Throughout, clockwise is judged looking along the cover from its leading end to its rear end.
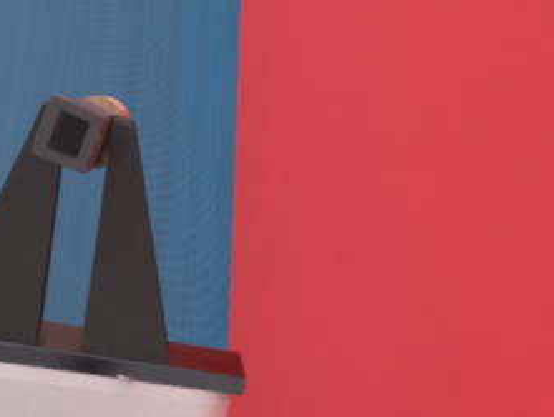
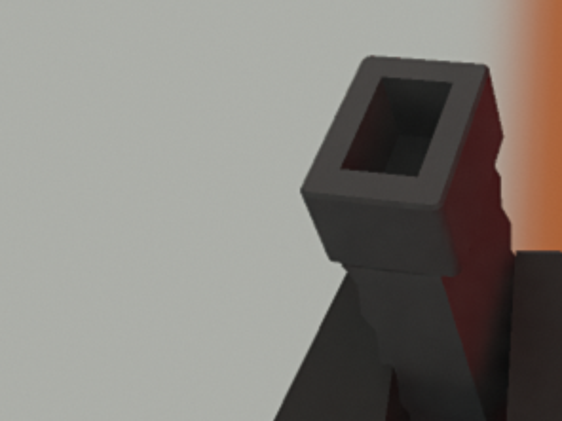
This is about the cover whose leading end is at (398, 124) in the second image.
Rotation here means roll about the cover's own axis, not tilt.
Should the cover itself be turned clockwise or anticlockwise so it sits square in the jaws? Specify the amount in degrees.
11 deg anticlockwise
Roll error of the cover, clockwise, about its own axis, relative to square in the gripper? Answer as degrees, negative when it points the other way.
11
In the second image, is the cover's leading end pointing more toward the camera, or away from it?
toward
